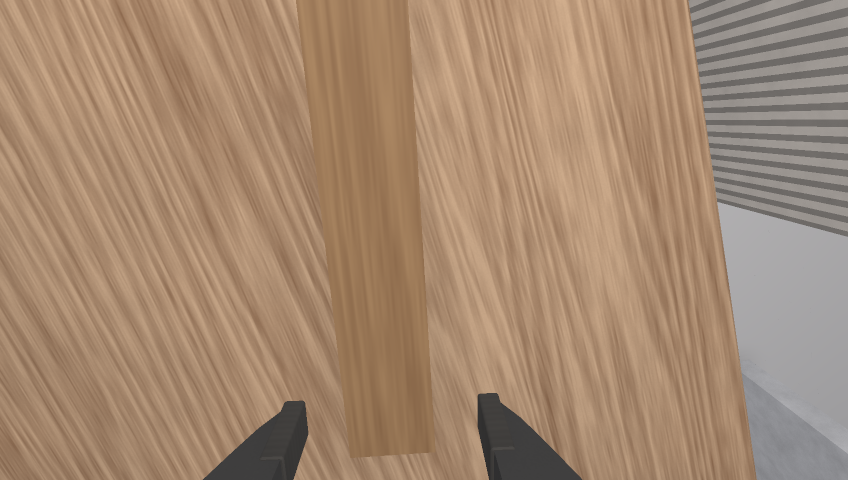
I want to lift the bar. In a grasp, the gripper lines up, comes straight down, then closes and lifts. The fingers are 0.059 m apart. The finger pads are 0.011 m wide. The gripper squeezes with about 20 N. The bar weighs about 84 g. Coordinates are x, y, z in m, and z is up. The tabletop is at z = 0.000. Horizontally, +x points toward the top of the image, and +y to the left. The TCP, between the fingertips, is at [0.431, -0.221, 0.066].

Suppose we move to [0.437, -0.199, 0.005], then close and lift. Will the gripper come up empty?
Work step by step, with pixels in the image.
Open fingertips: [288, 325] and [413, 320]
Their height above the table: 0.005 m
Way in: a finger hits the bar at [416, 343].
Answer: Yes

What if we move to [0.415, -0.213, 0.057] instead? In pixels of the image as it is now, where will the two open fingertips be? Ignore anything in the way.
[294, 438] and [452, 431]

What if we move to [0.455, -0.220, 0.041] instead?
[315, 320] and [468, 314]

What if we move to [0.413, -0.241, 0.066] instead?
[367, 460] and [531, 453]
